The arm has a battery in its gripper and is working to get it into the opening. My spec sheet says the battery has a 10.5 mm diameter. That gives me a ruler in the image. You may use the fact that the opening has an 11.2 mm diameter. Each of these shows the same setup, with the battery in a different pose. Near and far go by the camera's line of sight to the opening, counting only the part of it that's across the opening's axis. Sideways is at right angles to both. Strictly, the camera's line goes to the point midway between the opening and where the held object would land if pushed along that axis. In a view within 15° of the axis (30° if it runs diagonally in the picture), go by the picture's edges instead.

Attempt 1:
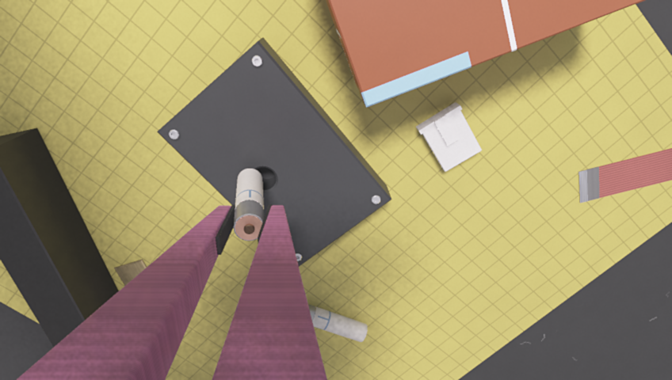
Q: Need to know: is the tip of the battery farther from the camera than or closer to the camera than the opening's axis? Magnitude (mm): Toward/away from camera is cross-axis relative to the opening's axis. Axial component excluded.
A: closer, 1.2 mm
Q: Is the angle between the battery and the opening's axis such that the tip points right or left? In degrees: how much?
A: left, 7°
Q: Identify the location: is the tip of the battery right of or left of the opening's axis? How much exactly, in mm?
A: left, 5.6 mm
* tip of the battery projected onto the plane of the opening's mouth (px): (252, 173)

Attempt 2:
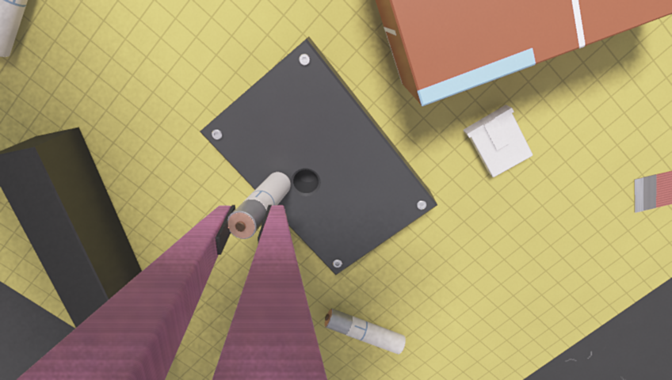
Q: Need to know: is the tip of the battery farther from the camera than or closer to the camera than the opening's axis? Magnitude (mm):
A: farther, 3.0 mm
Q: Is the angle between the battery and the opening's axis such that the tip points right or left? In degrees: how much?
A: right, 10°
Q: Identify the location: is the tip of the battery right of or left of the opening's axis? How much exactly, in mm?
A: left, 11.1 mm
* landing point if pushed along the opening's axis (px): (279, 182)

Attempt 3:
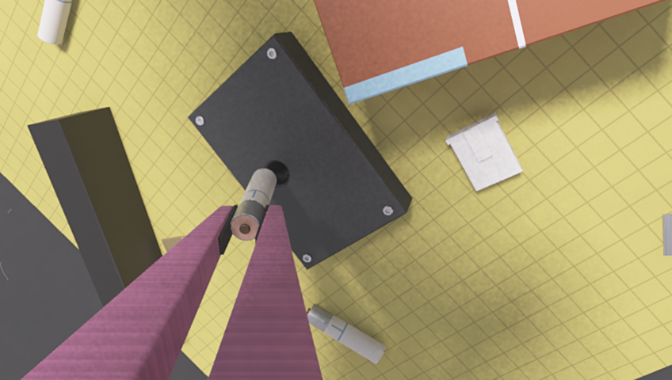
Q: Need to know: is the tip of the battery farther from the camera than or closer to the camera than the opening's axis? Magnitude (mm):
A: farther, 1.6 mm
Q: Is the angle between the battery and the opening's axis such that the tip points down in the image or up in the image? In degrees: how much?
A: up, 12°
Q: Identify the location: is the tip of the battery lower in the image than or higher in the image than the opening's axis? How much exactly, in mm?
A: higher, 1.3 mm
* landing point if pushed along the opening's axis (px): (272, 173)

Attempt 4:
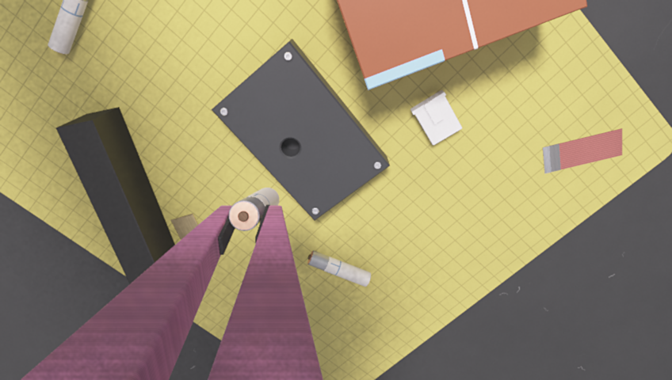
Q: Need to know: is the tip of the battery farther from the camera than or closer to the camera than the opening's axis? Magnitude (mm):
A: farther, 1.9 mm
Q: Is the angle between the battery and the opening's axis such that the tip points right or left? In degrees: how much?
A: right, 7°
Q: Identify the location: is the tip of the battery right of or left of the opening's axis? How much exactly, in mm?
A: left, 2.9 mm
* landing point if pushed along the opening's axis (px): (284, 149)

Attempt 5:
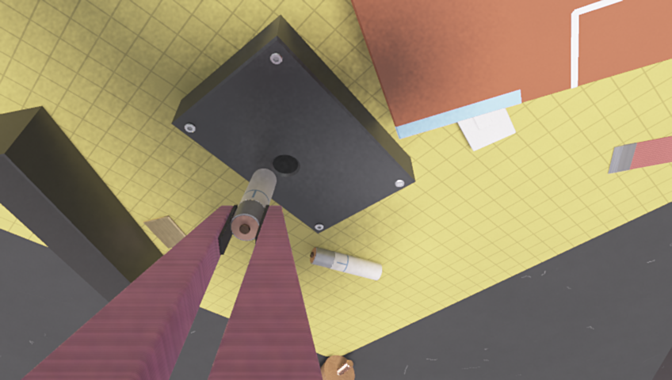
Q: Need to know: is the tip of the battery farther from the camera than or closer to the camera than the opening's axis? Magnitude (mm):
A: farther, 4.3 mm
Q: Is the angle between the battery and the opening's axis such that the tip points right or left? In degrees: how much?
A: right, 5°
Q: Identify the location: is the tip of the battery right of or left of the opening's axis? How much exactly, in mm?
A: left, 8.2 mm
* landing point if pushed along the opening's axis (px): (265, 170)

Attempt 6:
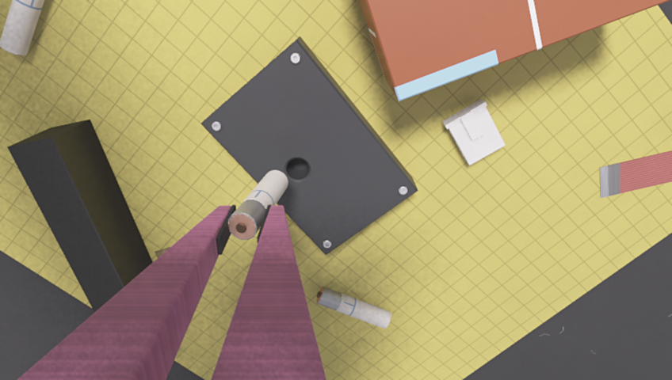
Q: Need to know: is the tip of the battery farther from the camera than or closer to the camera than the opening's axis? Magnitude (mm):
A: closer, 0.5 mm
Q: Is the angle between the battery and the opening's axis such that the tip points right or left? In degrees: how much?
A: right, 8°
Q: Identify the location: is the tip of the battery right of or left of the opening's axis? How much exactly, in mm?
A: left, 7.8 mm
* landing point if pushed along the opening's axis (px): (281, 164)

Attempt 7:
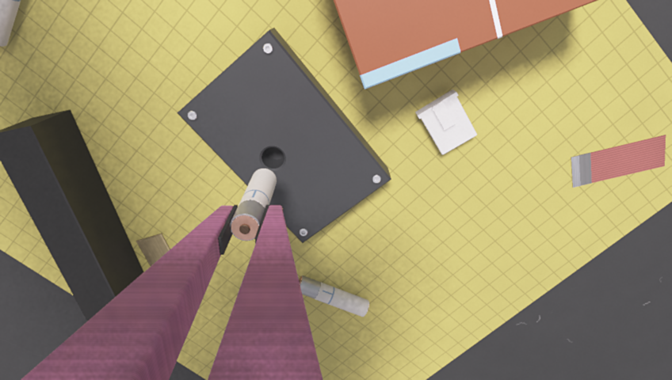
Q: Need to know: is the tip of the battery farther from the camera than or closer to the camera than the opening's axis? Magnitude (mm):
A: 0.0 mm
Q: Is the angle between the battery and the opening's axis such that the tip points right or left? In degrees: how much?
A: 0°
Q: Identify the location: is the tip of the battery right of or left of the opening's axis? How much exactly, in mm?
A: 0.0 mm
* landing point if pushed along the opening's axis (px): (272, 158)

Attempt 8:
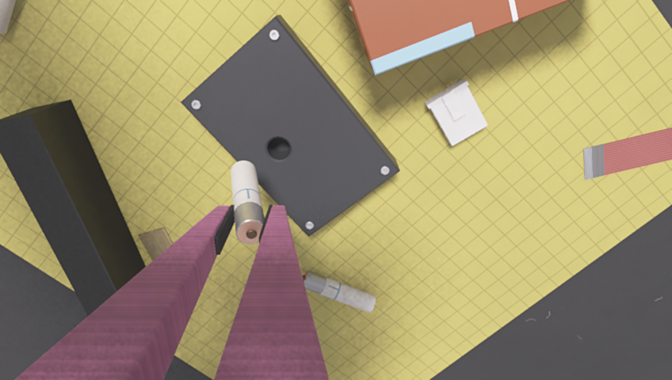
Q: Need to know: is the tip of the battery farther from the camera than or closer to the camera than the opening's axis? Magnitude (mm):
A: farther, 6.7 mm
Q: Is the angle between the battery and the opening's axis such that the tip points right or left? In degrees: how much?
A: left, 16°
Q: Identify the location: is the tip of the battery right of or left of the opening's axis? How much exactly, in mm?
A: left, 10.1 mm
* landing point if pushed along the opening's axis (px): (253, 152)
